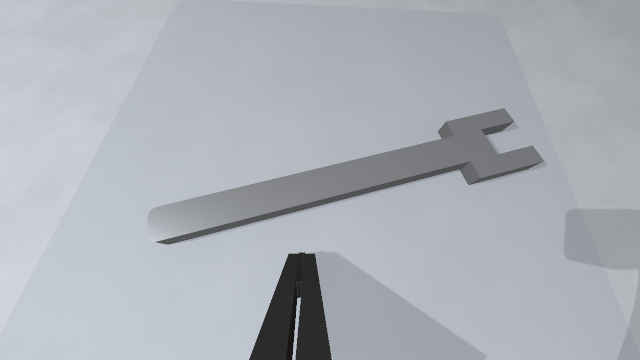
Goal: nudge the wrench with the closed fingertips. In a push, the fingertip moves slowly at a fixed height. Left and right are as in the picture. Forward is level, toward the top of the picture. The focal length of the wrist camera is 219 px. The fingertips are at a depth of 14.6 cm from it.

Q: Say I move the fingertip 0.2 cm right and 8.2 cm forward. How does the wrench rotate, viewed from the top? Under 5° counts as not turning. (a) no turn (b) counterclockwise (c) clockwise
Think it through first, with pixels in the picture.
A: The push goes from (302, 259) to (308, 152).
In the picture, it goes mostly up.
The center of mass is at (369, 174).
The push's line passes left of the center of mass.
Pushing up, left of the center of mass, turns it clockwise.
Answer: c
